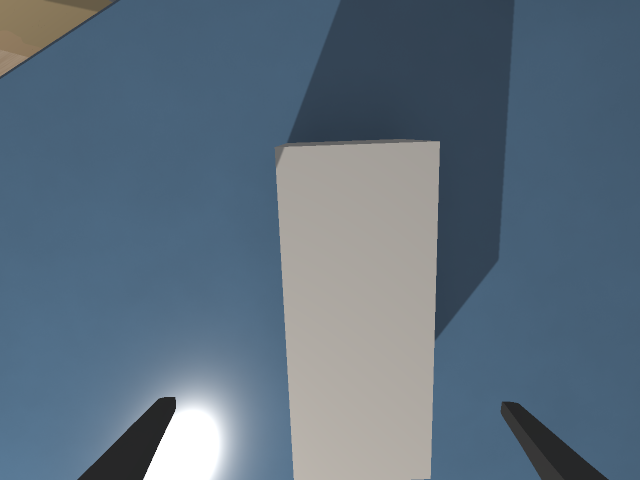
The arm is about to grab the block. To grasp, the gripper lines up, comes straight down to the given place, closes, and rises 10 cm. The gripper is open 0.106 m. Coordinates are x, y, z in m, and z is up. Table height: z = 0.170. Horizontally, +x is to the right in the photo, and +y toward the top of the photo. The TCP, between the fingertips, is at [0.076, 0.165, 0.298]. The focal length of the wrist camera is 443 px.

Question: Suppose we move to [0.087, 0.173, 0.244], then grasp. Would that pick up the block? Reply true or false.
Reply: true

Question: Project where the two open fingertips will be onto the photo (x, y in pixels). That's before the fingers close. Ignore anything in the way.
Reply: [237, 314] and [477, 318]

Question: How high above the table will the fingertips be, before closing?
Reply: 0.074 m
